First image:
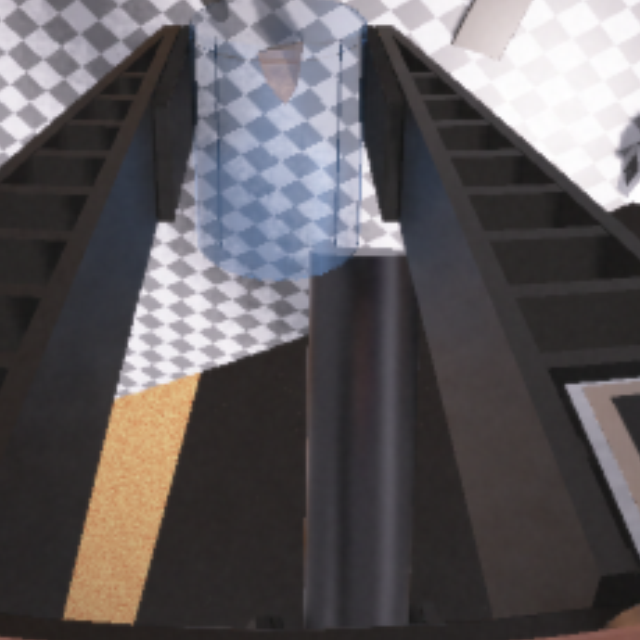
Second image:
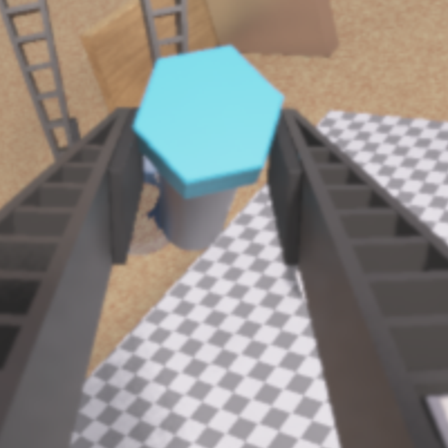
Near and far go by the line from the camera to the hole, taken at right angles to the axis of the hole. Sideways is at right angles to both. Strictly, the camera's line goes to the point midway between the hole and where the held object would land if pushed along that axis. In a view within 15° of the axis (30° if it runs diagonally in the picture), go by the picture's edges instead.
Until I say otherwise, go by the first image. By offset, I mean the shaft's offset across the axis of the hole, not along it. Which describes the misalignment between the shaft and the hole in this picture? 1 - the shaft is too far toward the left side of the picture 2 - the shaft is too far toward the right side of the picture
2
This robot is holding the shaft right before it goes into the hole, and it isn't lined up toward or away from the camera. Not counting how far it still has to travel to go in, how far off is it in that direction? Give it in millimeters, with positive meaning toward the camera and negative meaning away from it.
-5 mm
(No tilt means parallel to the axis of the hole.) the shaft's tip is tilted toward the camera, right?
no
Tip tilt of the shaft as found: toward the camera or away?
As found, the tip is tilted 27° away from the camera.
